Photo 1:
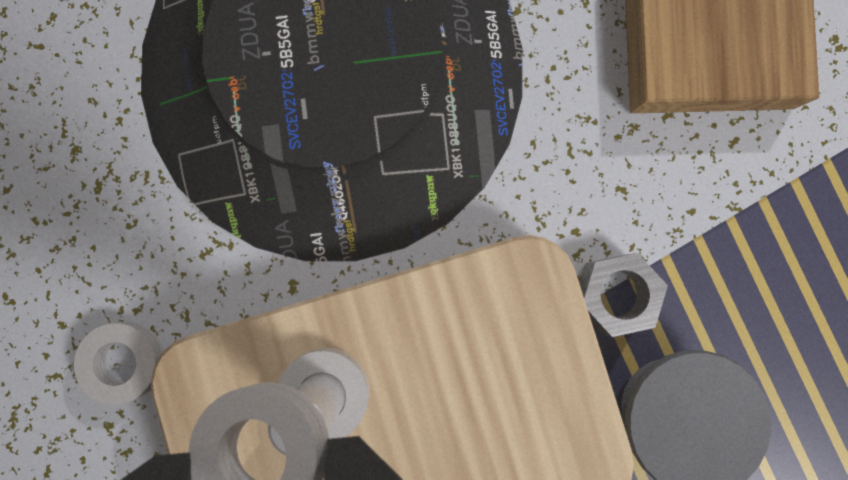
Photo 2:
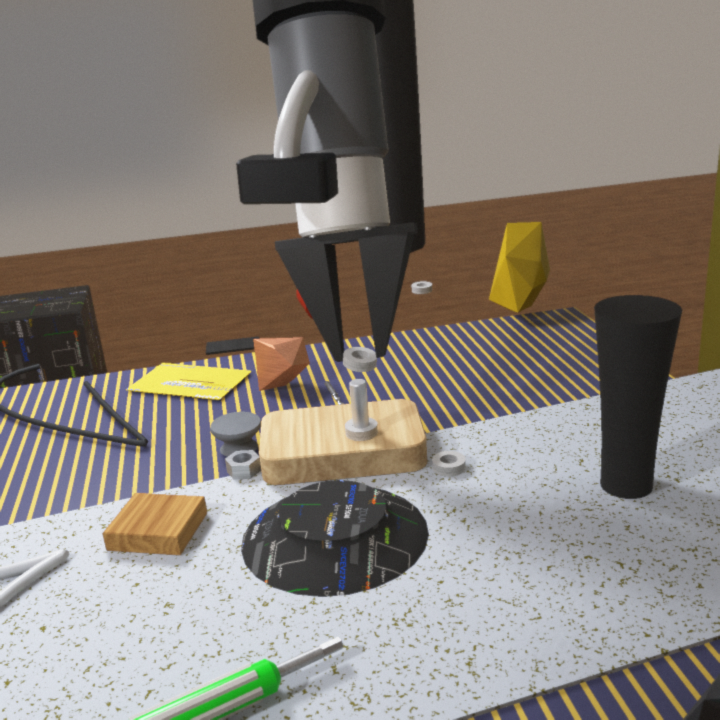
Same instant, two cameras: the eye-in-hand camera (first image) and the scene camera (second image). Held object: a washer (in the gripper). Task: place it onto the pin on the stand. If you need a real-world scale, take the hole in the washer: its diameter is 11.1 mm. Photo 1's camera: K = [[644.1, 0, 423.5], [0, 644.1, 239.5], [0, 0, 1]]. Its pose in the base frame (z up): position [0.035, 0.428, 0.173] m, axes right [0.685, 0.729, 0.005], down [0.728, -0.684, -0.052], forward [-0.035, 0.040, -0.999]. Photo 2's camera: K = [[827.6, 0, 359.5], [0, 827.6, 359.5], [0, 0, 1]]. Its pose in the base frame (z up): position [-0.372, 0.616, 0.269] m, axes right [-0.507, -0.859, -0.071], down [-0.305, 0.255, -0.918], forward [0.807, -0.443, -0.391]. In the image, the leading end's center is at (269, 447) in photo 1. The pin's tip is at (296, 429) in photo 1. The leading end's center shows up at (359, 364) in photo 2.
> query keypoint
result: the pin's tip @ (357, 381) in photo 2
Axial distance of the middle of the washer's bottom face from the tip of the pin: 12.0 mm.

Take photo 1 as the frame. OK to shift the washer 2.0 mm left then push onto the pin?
No. That move goes the wrong way. Tilt the washer's tail end 11 deg right and 3 deg down in the image, pivoting on its leading end. Move the washer 2.0 mm right. Then guide it straight on.
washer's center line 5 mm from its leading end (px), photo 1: (255, 454)
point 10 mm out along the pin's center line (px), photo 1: (284, 443)
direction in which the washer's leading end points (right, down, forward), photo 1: [0.18, 0.10, 0.98]
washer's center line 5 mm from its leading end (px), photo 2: (360, 357)
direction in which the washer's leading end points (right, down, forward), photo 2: [-0.10, 0.88, 0.47]
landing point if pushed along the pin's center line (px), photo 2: (360, 381)
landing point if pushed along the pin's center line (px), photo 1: (284, 429)

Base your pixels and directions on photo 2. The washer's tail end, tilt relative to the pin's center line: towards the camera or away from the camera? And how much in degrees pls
towards, 5 deg
